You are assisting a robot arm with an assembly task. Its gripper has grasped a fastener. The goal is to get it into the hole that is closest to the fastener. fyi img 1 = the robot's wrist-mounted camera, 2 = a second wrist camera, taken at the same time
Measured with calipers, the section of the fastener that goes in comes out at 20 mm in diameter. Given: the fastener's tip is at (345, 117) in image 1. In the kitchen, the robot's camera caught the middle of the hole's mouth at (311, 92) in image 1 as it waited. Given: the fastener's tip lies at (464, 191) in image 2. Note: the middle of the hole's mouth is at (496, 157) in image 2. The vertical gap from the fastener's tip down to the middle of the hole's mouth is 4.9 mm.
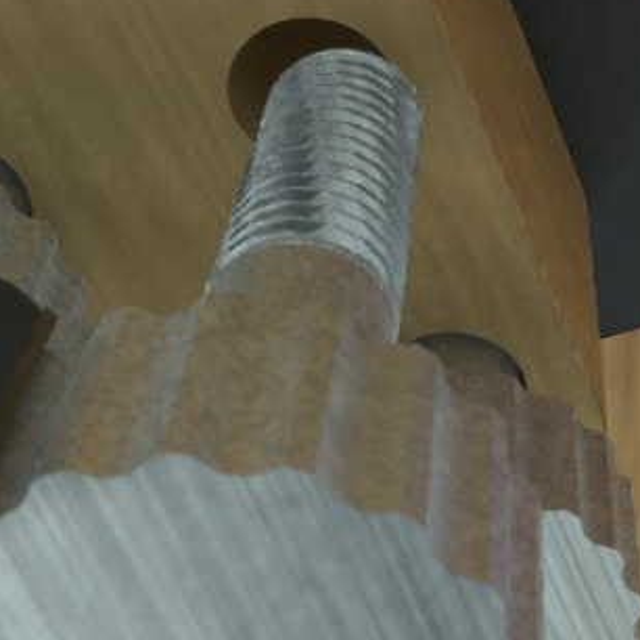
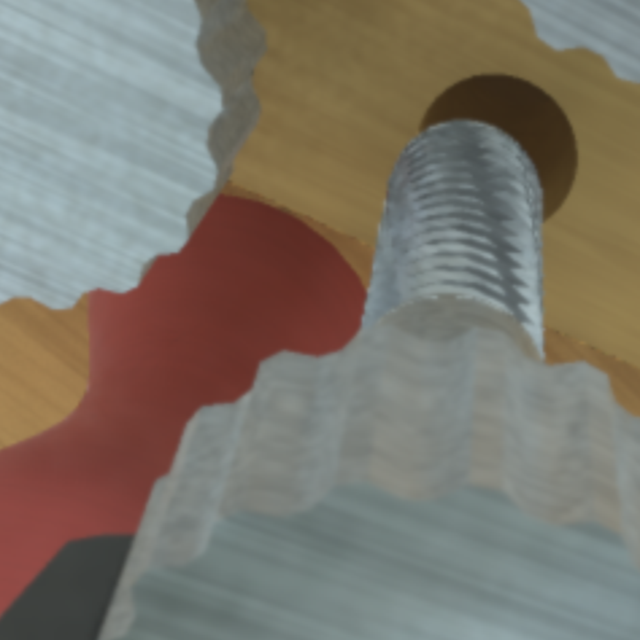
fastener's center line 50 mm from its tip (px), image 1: (295, 344)
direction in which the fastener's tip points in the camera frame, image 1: [0.02, -0.41, 0.91]
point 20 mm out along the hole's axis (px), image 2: (481, 217)
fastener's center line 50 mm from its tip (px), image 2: (448, 396)
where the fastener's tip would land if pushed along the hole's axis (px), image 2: (468, 178)
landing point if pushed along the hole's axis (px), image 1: (348, 97)
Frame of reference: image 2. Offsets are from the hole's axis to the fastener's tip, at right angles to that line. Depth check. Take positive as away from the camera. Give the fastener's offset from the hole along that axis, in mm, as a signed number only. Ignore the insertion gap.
+4
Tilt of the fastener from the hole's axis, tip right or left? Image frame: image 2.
left
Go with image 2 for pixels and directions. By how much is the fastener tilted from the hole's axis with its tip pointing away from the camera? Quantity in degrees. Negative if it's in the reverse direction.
-1
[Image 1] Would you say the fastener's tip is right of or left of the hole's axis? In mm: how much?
right, 5 mm
